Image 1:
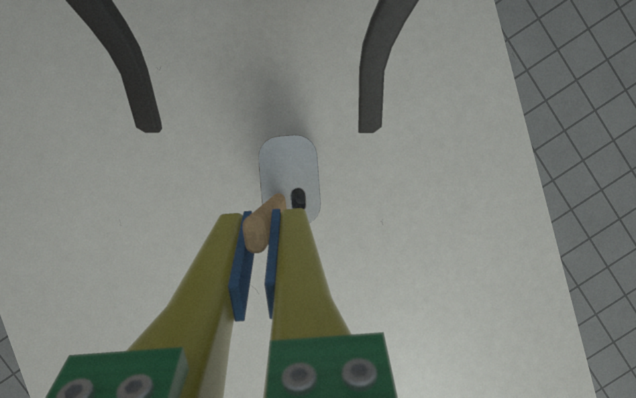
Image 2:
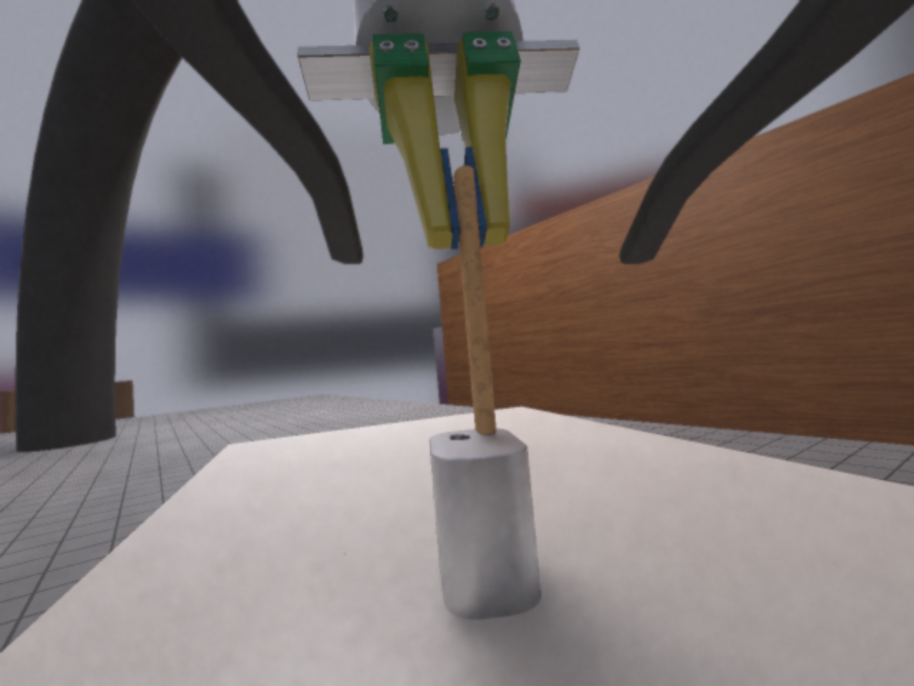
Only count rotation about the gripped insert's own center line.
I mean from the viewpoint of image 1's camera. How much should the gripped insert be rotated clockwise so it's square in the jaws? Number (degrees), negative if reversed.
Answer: 4
